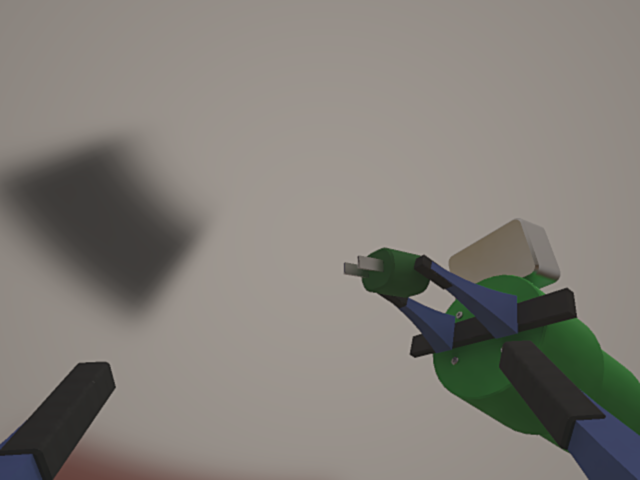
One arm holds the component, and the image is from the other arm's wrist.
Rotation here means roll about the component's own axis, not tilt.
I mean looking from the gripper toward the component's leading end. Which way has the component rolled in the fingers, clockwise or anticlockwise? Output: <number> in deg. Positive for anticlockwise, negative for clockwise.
6.7
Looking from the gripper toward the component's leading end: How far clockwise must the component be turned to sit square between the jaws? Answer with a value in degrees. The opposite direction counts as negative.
6.7
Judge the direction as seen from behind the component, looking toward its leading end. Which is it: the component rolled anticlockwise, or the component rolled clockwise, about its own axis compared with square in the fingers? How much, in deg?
6.7° anticlockwise
